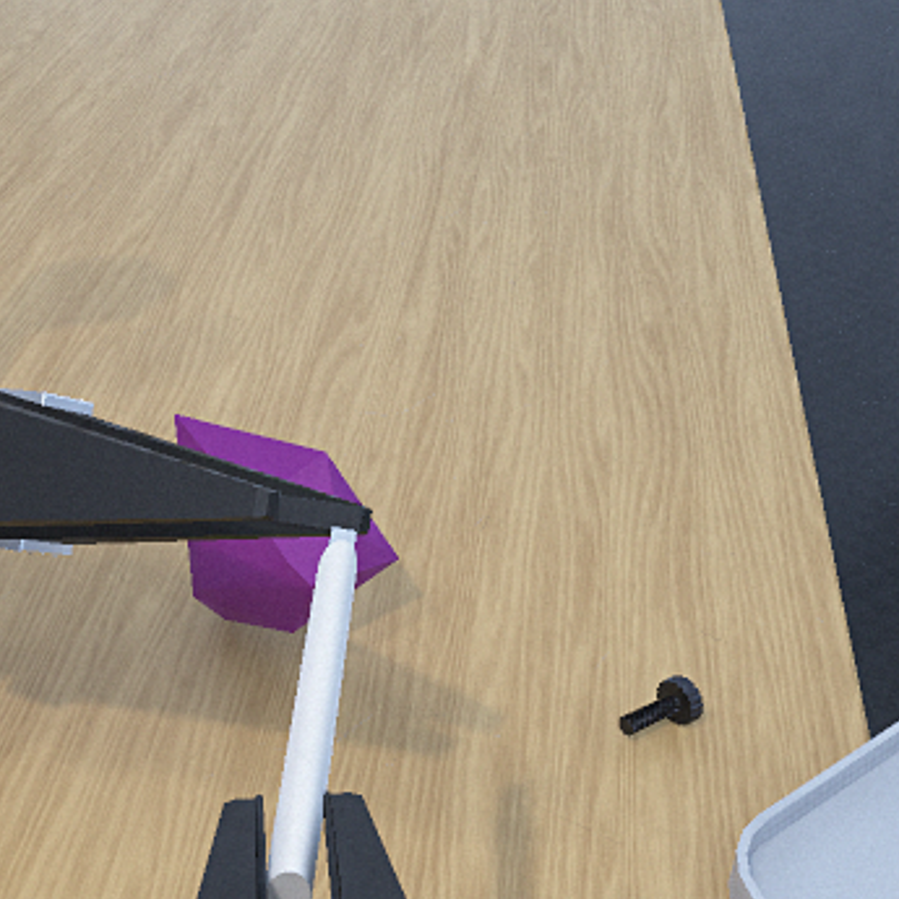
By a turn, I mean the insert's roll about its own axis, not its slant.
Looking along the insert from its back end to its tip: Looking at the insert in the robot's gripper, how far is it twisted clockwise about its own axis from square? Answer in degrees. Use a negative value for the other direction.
11
